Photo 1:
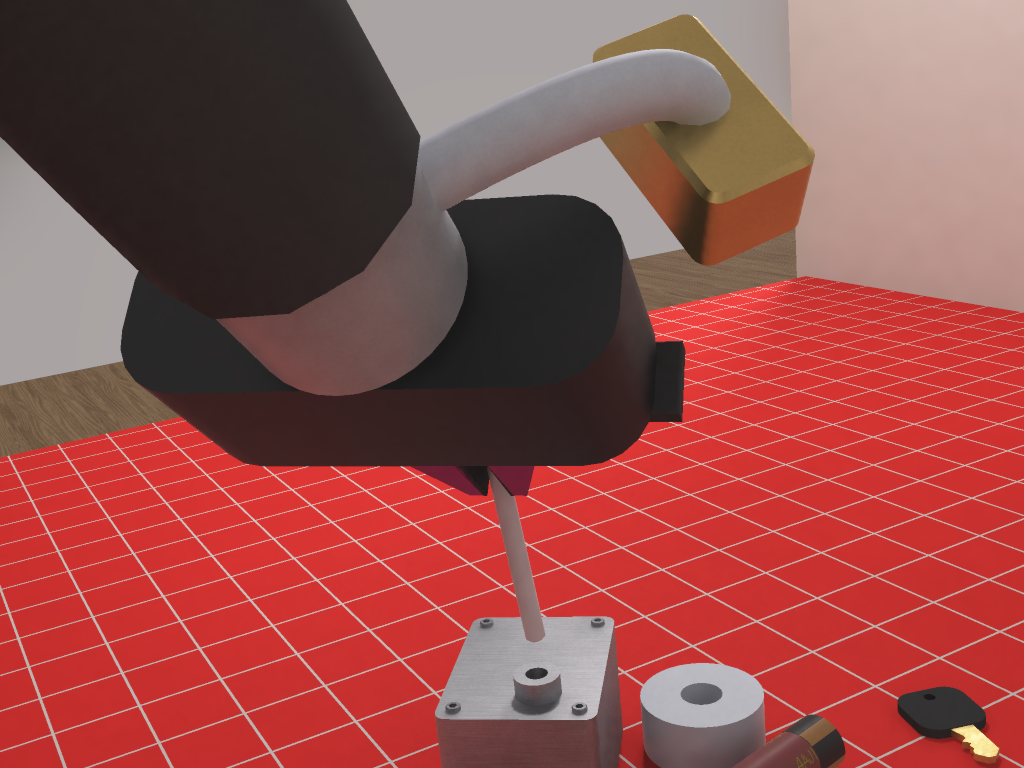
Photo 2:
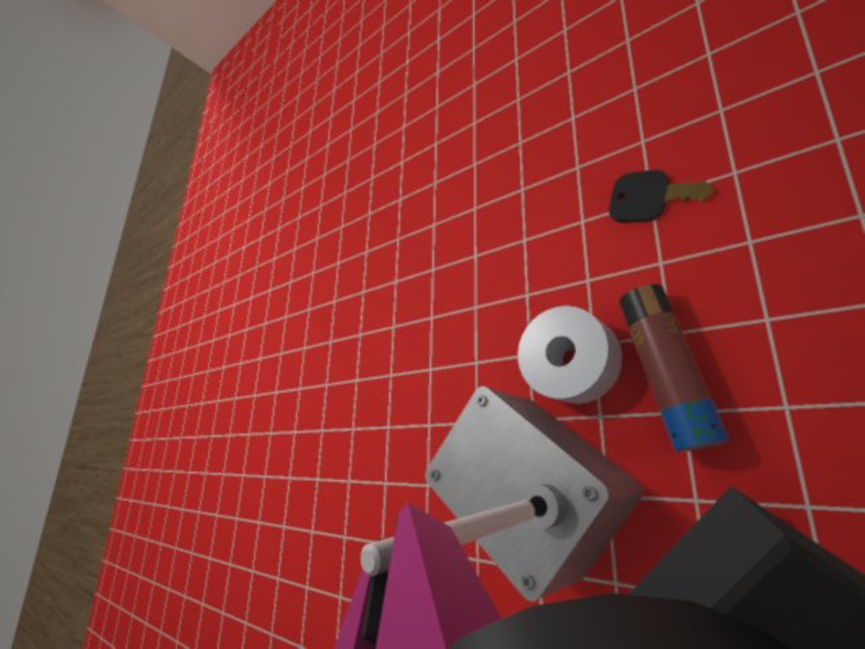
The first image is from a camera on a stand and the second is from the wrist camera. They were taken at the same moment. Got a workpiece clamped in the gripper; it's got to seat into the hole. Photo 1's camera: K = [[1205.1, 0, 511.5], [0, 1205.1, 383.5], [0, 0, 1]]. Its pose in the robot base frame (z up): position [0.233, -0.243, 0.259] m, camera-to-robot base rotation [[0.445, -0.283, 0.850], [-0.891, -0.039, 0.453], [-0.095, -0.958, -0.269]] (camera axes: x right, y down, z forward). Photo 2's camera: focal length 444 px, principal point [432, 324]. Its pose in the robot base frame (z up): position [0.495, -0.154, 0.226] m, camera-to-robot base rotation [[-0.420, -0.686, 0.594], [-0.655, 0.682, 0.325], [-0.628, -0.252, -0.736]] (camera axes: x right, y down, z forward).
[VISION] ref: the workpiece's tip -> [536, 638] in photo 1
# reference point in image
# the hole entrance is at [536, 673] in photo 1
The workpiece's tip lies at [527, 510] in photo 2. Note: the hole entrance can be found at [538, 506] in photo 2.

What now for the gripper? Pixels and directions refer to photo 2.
Swing the workpiece's back end 5° toward the top of the picture and 4° to the near side, pivoting on its tip. Move the workpiece 0.9 mm toward the top of the picture and 2.7 mm to the far side. Then slide it straight in.
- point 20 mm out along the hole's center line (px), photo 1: [530, 614]
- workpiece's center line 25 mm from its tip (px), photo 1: [519, 564]
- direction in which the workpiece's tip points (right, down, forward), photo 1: [0.21, 0.94, 0.27]
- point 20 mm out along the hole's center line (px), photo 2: [509, 509]
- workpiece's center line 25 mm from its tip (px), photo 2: [482, 524]
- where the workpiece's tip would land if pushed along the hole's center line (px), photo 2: [545, 508]
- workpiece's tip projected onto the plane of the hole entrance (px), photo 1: [540, 677]
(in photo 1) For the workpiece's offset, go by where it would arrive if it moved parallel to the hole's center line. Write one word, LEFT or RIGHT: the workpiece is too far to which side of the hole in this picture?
RIGHT
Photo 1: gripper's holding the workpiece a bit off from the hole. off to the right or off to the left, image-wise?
to the right
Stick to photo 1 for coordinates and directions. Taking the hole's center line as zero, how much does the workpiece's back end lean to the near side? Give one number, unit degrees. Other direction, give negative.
0
